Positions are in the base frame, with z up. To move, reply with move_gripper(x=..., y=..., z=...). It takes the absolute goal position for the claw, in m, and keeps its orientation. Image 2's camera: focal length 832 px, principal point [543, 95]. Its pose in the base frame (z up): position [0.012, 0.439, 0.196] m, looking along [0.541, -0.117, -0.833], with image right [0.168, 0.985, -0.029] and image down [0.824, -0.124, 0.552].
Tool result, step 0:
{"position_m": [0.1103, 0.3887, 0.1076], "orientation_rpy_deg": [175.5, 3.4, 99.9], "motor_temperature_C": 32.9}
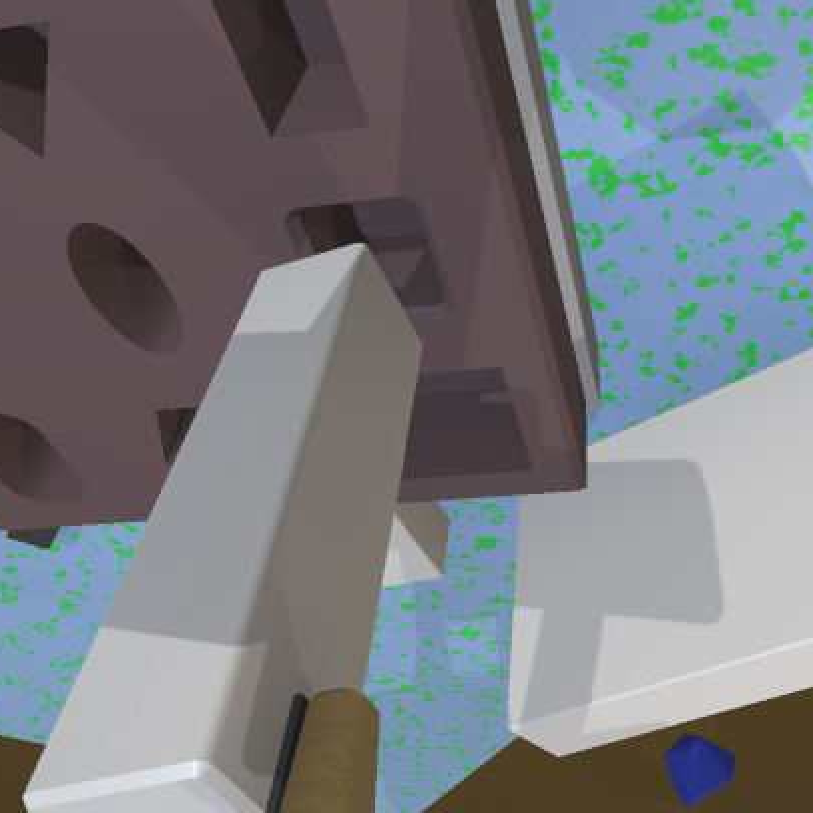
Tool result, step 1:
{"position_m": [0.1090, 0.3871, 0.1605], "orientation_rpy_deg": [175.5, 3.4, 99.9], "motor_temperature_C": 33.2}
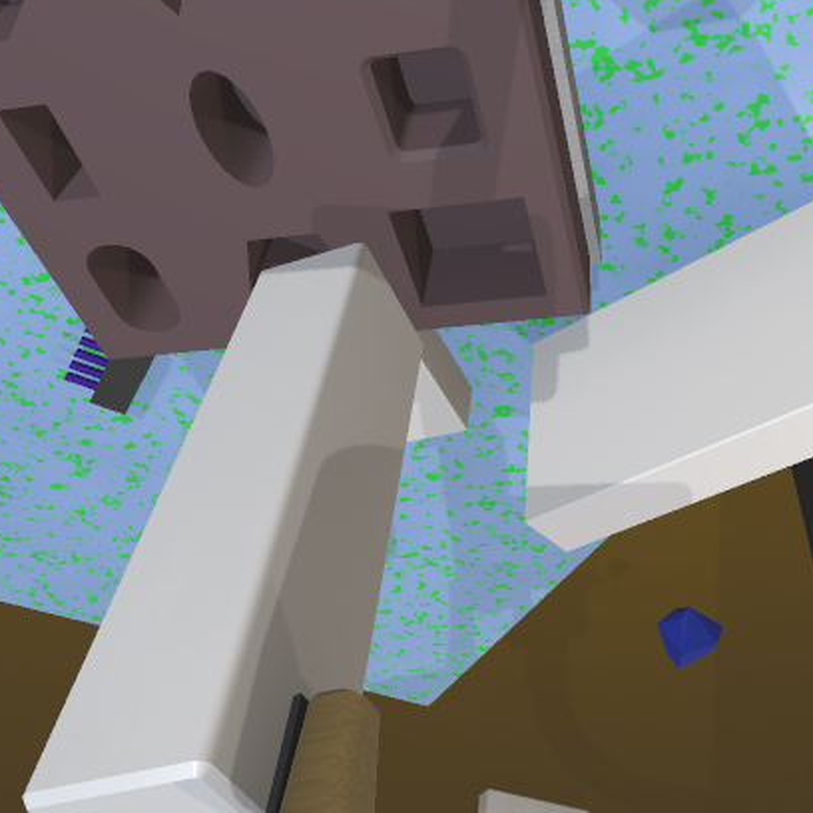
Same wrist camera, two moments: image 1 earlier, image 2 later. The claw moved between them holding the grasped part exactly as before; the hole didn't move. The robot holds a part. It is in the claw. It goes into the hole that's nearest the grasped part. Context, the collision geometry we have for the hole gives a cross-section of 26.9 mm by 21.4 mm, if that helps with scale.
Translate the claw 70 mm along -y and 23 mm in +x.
move_gripper(x=0.1320, y=0.3171, z=0.1605)

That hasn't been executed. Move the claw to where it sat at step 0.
move_gripper(x=0.1103, y=0.3887, z=0.1076)
